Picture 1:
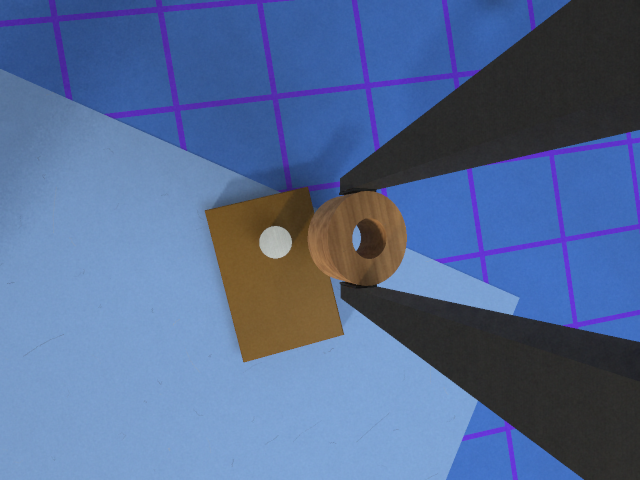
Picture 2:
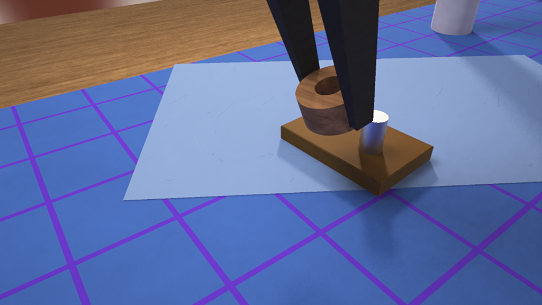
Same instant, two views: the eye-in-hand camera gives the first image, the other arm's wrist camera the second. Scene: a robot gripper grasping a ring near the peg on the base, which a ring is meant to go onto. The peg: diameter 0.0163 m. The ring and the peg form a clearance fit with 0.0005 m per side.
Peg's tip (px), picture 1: (275, 242)
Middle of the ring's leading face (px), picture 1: (345, 238)
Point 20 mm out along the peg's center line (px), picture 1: (273, 243)
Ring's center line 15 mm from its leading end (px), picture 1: (363, 238)
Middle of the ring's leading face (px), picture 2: (336, 112)
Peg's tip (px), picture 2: (375, 116)
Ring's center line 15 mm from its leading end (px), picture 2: (331, 92)
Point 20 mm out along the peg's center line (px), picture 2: (380, 87)
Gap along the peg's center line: 12 mm
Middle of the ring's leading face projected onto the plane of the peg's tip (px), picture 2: (334, 129)
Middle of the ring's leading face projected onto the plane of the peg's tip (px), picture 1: (341, 238)

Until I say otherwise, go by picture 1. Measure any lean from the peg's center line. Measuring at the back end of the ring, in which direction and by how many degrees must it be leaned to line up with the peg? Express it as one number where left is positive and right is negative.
+20.3°

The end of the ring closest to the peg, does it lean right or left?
It leans left.

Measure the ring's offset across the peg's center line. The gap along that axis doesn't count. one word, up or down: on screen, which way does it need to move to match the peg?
down

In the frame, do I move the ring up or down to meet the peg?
down
